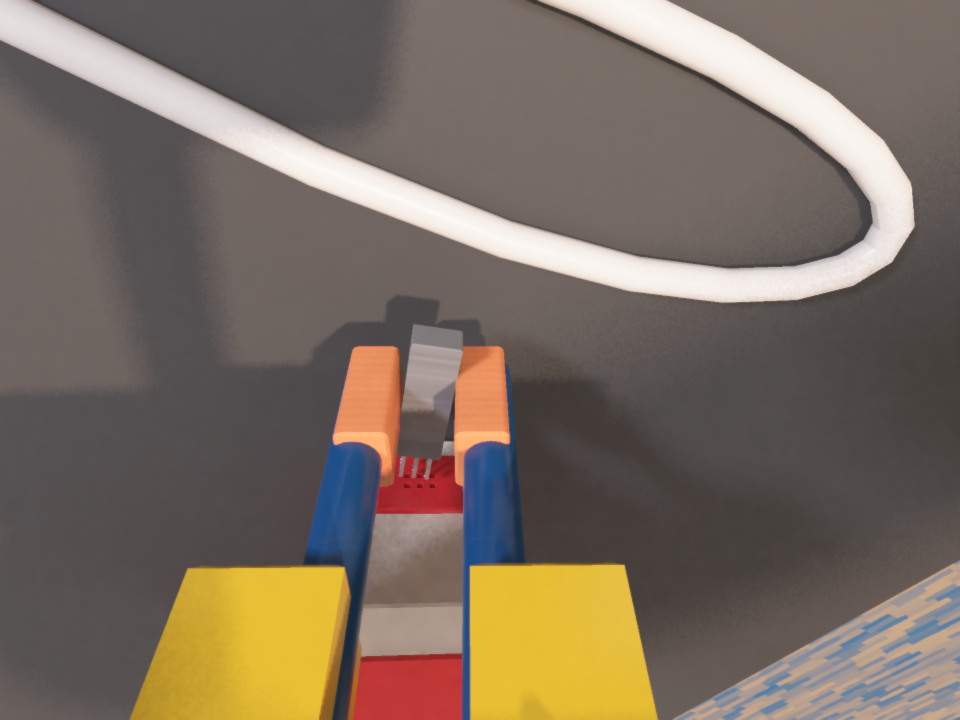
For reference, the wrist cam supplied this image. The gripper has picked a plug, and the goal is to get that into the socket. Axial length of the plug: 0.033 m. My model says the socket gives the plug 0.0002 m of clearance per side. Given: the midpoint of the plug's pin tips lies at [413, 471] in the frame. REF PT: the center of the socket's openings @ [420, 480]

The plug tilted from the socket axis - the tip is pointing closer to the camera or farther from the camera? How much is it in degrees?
1° closer
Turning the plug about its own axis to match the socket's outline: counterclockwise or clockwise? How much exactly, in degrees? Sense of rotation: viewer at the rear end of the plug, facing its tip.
4° counterclockwise
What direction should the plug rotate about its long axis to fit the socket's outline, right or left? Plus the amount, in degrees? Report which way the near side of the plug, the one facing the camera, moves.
4° right
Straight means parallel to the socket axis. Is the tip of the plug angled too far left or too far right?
Too far left
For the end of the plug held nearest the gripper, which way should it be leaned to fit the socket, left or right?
left
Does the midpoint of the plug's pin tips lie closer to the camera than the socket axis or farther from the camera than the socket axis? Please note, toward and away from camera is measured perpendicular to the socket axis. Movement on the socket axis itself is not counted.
closer
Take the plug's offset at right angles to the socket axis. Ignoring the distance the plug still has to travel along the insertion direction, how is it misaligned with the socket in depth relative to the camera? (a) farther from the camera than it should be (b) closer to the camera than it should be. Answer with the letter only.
b
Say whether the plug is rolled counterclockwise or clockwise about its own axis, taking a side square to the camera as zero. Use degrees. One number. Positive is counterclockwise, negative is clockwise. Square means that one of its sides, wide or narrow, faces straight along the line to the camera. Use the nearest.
4
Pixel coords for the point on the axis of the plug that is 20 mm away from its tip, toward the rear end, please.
[427, 396]
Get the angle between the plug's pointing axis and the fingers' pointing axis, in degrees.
91
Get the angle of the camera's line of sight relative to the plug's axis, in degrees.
43
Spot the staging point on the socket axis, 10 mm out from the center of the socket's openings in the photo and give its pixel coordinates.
[422, 445]
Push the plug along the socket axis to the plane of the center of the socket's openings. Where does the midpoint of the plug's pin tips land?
[413, 482]
